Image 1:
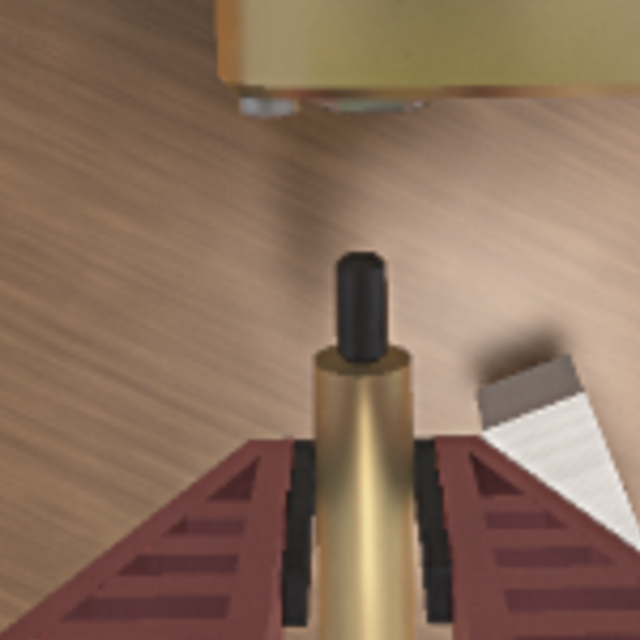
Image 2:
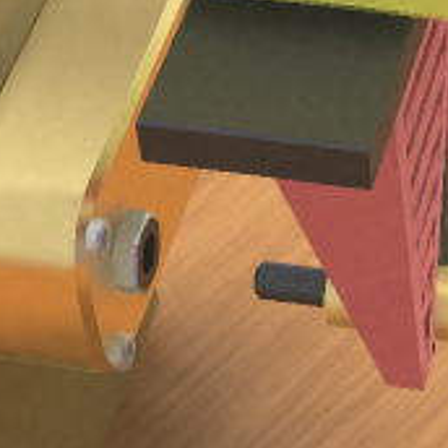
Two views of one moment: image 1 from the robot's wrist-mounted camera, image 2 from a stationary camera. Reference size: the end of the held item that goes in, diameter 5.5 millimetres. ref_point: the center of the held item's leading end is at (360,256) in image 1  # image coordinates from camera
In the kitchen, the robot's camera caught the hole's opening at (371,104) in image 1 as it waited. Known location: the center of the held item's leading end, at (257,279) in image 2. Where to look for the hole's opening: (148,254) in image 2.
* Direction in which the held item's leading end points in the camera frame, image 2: [-0.99, -0.13, 0.11]
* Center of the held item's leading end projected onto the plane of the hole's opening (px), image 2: (146,264)
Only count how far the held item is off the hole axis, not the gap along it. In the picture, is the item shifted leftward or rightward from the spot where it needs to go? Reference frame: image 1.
It's shifted leftward.
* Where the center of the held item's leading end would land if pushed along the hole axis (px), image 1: (357,103)
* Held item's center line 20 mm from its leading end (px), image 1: (364,441)
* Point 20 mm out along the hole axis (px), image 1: (374,293)
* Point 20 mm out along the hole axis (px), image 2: (285,271)
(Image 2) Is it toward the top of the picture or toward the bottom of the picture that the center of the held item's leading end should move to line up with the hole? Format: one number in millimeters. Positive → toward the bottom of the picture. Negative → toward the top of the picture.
-2
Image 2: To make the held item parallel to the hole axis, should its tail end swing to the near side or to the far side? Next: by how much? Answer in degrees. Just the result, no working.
0.0 deg
